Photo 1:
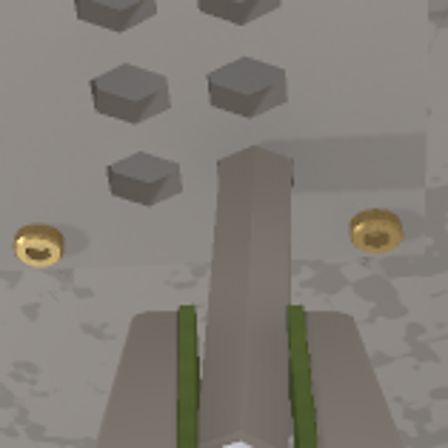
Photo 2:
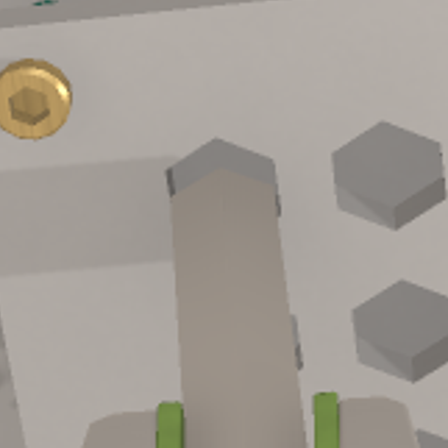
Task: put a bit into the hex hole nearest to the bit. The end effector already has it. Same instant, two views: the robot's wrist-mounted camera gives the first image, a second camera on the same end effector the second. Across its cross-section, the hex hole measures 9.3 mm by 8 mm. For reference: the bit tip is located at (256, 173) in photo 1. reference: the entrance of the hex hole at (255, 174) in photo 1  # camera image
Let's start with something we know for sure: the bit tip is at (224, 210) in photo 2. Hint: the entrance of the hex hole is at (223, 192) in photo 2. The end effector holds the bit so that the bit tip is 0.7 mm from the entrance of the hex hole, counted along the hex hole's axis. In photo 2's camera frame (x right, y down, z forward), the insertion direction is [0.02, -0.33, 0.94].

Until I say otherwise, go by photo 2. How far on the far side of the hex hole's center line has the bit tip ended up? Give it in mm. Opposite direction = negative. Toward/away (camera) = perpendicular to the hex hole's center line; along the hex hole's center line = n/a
1.0
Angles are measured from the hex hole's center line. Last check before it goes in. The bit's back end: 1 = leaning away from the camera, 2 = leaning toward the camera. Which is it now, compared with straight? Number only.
1
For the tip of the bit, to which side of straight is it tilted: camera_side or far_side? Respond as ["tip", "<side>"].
["tip", "camera_side"]
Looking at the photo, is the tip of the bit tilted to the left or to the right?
To the left.
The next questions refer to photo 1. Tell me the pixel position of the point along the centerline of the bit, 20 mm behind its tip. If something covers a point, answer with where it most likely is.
(249, 321)
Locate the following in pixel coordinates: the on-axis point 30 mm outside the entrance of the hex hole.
(275, 444)
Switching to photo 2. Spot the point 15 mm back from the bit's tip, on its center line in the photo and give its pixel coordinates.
(237, 355)
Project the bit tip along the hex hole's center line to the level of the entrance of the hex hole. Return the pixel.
(224, 205)
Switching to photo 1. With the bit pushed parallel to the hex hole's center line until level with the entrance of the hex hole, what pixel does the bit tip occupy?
(255, 167)
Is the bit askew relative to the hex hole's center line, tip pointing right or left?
right
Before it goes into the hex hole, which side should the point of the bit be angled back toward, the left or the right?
It should be angled back toward the left.
